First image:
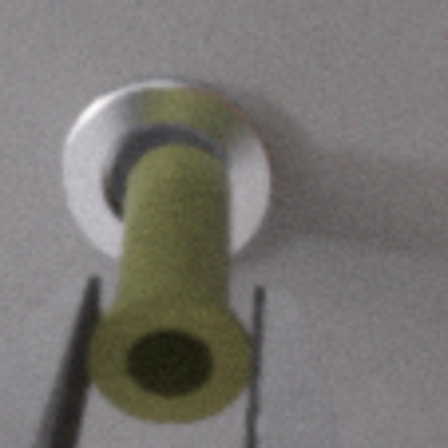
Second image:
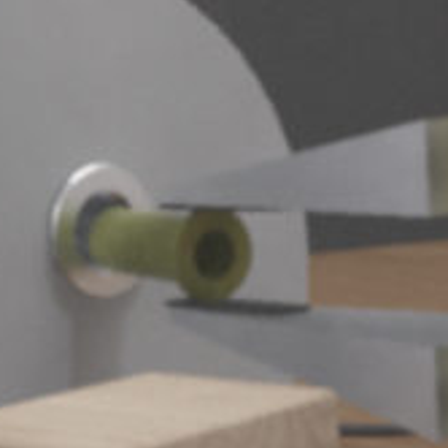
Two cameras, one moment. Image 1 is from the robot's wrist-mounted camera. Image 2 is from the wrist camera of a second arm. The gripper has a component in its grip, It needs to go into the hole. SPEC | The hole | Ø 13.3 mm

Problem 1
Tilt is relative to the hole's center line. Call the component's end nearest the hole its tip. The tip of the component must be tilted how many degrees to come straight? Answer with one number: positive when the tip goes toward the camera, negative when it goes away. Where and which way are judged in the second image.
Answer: +7°

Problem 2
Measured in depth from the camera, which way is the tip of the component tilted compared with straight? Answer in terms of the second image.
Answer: Away from the camera

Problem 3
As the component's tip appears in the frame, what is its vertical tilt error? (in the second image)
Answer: Tip tilted up

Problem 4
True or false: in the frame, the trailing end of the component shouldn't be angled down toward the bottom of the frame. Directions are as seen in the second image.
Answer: True

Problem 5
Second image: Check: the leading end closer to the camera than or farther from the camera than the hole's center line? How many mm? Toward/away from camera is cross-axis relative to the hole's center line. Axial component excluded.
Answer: Farther, 0.6 mm
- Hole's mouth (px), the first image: [166, 183]
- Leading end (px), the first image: [179, 190]
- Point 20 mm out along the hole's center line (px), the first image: [153, 266]
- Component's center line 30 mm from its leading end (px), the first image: [170, 357]
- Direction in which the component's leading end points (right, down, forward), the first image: [0.00, -0.64, 0.77]
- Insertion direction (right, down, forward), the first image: [0.03, -0.54, 0.84]
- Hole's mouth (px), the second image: [106, 231]
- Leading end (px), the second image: [116, 240]
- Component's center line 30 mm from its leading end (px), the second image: [211, 254]
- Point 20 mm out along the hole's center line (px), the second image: [177, 234]
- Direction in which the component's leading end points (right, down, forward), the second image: [-0.59, -0.08, 0.81]
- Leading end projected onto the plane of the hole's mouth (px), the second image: [108, 239]
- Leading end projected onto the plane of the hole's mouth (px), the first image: [180, 180]

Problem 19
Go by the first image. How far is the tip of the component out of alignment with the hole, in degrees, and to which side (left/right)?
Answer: 3 degrees, left

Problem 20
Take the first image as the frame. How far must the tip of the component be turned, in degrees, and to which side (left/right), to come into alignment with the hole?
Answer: 3 degrees, right

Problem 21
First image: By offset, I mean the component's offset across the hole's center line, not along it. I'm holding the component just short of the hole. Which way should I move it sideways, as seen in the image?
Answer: Left.

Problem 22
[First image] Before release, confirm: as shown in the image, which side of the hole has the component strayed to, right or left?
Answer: Right
